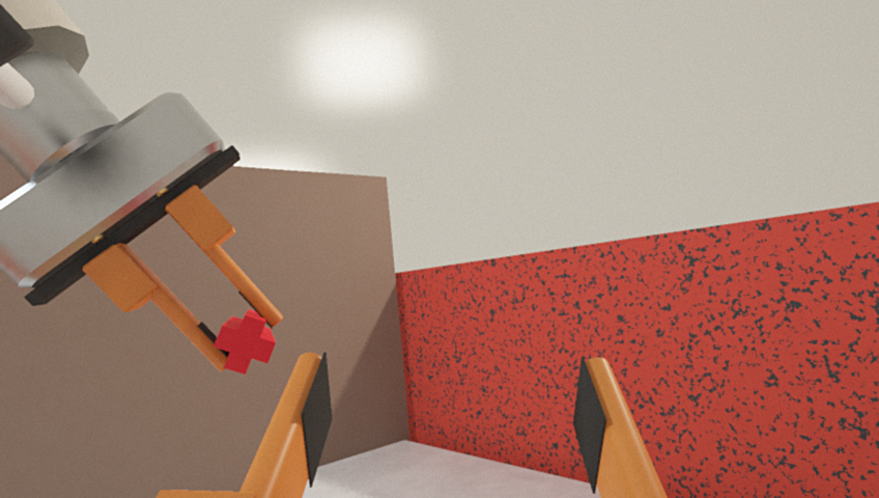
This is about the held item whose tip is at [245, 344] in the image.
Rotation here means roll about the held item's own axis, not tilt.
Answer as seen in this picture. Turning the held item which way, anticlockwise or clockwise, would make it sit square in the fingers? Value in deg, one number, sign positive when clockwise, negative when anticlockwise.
29
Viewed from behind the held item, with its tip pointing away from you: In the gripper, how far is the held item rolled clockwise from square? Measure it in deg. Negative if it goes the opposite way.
29
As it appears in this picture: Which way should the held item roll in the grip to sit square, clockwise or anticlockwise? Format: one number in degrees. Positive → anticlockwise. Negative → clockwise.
-29
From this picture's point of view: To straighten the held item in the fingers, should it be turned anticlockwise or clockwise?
clockwise
